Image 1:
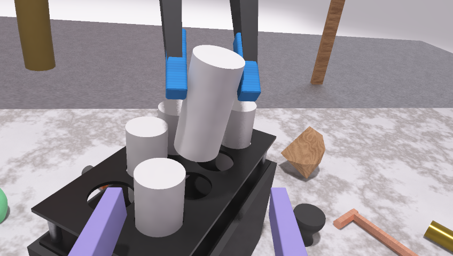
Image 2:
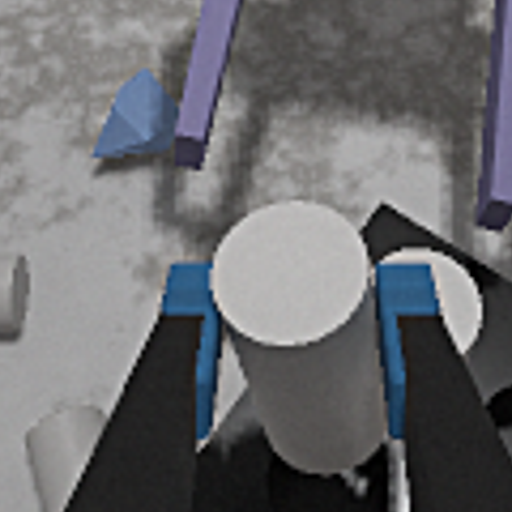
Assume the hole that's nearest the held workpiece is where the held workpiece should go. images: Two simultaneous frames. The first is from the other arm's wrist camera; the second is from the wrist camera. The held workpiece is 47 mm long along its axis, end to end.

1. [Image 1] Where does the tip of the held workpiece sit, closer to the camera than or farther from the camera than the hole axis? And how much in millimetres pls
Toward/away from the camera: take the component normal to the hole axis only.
4.5 mm closer
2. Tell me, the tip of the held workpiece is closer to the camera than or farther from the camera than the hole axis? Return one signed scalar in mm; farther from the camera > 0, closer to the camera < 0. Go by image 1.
-4.5
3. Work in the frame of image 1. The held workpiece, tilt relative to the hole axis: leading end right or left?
Left
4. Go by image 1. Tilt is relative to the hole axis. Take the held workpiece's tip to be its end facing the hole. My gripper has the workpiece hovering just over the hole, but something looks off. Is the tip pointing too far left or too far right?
Too far left.
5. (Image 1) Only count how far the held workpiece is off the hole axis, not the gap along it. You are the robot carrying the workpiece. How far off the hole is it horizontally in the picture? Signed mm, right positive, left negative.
+1.2 mm
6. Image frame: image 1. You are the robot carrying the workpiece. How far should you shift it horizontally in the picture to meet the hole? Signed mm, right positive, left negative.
-1.2 mm
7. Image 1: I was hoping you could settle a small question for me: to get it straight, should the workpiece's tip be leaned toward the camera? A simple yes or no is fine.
Yes
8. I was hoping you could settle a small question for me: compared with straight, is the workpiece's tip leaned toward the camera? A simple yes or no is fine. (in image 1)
No
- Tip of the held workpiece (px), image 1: (196, 148)
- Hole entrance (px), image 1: (190, 185)
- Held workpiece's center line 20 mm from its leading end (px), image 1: (205, 113)
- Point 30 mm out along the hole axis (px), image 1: (194, 136)
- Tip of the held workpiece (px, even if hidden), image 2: (326, 410)
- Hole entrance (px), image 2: (328, 481)
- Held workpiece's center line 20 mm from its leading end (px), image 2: (312, 357)
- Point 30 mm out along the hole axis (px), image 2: (331, 432)
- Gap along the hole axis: 25.9 mm
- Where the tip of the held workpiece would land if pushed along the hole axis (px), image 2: (324, 454)
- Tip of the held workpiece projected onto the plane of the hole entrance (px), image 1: (192, 191)
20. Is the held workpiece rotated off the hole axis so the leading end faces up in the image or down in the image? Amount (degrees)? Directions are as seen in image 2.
5° down
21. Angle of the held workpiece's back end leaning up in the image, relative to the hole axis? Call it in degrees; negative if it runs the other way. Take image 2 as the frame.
5
